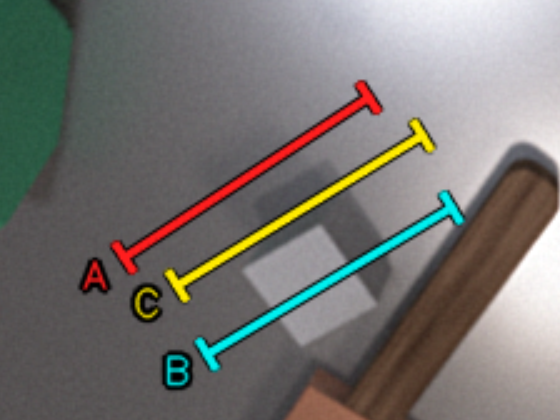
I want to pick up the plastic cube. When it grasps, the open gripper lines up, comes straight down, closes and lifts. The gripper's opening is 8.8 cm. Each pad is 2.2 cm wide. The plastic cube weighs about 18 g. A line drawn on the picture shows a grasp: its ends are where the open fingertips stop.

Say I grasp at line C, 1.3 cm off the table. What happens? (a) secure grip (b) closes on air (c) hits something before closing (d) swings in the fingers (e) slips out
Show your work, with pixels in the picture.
Open fingertips: [177, 285] and [422, 135]
Way in: clear.
The fingers overlap it by 1.4 cm from their tips.
Width at the pads: 2.6 cm
Once gripped, the pads press on it head-on.
Weight: about 18 g
Center of mass: [320, 269], 1.2 cm horizontally from the middle of where it's gripped
The pads can hold that.
Answer: a
